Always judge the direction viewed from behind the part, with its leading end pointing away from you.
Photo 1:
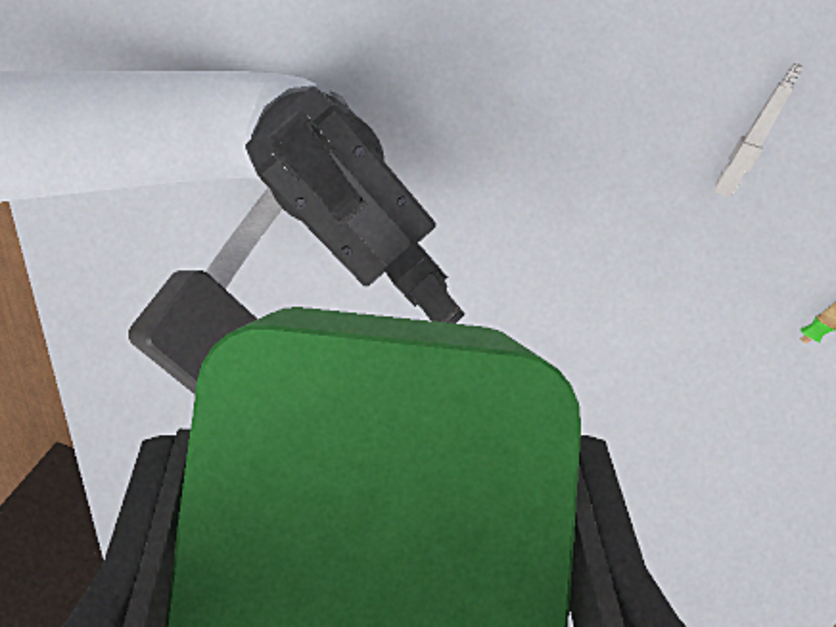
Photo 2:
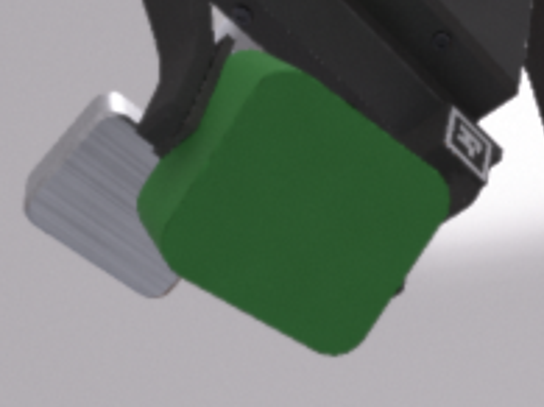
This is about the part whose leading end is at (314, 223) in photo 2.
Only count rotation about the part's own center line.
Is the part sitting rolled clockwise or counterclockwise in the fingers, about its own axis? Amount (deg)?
6° clockwise
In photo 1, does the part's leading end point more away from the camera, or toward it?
away
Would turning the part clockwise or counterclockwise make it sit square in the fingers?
counterclockwise
